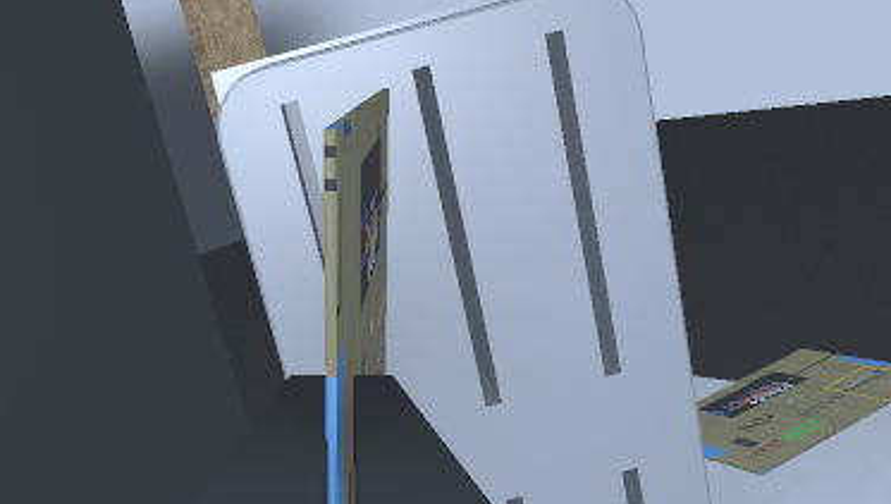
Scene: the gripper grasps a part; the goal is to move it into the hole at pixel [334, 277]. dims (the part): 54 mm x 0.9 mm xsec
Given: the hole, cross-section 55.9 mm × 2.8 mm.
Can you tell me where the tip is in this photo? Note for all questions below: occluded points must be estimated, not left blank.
(384, 264)
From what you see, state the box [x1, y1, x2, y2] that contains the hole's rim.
[280, 100, 383, 437]
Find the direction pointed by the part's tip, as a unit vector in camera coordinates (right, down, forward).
[0.09, -0.32, 0.94]
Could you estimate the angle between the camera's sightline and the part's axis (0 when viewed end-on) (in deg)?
12°
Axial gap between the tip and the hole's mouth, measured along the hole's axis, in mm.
Can't tell exactly from nearly end-on: about 0 to 11 mm. A side view would help.
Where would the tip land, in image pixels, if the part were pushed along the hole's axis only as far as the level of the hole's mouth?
(384, 264)
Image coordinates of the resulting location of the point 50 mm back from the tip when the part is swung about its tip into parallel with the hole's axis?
(422, 351)
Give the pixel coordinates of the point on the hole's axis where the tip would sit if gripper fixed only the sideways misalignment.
(334, 278)
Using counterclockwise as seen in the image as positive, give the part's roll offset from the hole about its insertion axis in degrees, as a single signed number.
-14
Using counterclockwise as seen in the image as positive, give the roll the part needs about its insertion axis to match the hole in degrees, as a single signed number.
14
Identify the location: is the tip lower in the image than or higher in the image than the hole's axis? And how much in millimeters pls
Higher, 2.2 mm
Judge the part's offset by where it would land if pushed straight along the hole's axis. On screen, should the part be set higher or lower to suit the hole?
lower
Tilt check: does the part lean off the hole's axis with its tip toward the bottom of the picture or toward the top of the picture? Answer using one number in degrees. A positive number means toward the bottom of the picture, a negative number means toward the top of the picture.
0
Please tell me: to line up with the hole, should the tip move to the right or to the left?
Left
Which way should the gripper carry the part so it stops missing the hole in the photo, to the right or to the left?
It should carry it to the left.
